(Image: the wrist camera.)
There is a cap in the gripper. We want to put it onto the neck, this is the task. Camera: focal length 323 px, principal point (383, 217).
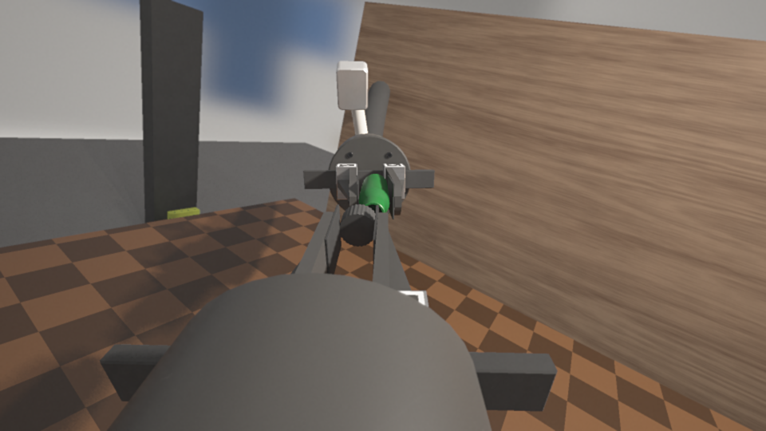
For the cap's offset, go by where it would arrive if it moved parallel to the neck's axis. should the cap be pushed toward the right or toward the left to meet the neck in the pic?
toward the right
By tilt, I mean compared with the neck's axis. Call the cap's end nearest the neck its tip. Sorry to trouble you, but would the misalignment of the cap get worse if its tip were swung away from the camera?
No
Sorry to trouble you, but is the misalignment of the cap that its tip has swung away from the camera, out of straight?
No
